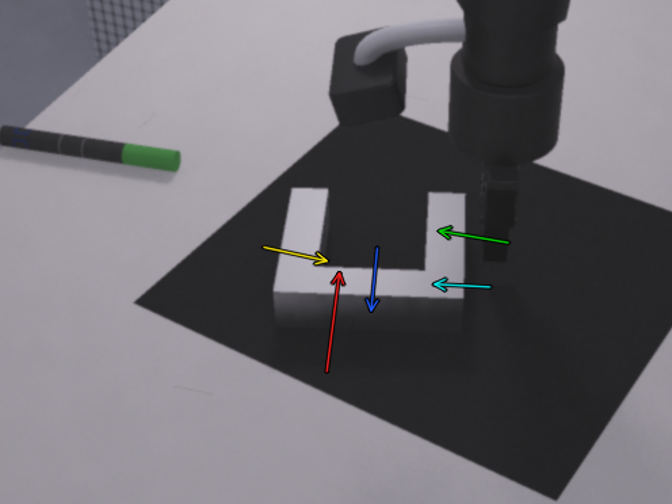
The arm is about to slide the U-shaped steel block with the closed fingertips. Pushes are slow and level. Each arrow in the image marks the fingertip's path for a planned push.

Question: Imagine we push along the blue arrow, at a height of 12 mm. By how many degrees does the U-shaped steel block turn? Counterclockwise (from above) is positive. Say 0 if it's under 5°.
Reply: 0
